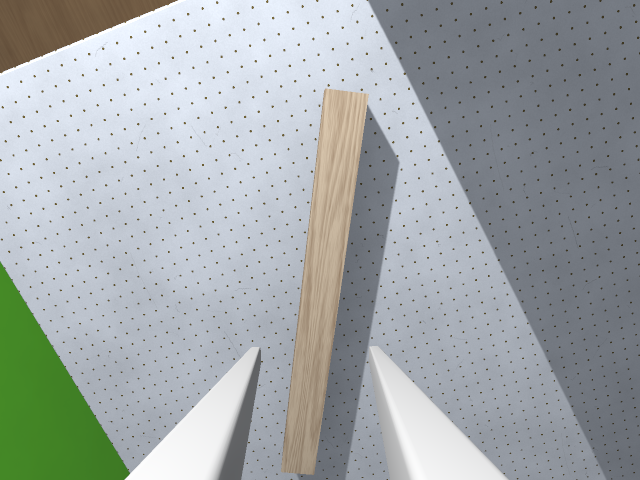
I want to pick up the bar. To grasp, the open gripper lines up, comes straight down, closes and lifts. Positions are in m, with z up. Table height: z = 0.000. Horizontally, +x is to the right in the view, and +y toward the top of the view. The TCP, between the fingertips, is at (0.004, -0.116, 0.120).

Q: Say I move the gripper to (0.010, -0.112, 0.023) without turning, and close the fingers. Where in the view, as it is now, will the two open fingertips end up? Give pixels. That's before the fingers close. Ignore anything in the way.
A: (289, 262) and (358, 261)

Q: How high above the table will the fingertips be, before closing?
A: 0.023 m

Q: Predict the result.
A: It's held firmly, and lifts cleanly.

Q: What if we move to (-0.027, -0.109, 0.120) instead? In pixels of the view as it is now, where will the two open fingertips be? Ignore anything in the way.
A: (182, 340) and (291, 339)

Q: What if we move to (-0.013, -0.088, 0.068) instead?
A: (237, 247) and (324, 247)

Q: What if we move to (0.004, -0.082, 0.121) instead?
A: (257, 275) and (372, 275)

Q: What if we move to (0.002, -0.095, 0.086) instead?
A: (263, 273) and (356, 272)

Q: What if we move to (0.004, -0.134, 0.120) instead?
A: (262, 393) and (367, 392)

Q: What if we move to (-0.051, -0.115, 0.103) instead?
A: (138, 332) and (237, 331)

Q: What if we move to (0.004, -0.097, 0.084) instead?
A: (268, 275) and (360, 275)
